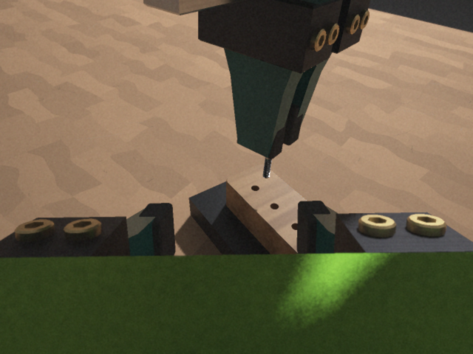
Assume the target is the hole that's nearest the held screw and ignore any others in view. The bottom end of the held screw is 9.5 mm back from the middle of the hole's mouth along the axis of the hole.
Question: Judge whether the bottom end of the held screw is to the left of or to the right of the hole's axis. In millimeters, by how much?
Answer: 4.3 mm right

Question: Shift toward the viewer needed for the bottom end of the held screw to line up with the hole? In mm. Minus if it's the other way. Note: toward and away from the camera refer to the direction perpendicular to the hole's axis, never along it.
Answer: -2.1

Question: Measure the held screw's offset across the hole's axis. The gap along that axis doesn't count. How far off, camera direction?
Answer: 2.1 mm too close to the camera.
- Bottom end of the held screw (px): (265, 176)
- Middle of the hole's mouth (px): (255, 188)
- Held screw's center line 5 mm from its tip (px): (267, 167)
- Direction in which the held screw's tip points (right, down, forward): [-0.06, 0.78, 0.63]
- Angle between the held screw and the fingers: 0°
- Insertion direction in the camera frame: [-0.02, 0.75, 0.66]
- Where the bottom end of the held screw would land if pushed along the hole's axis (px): (264, 192)
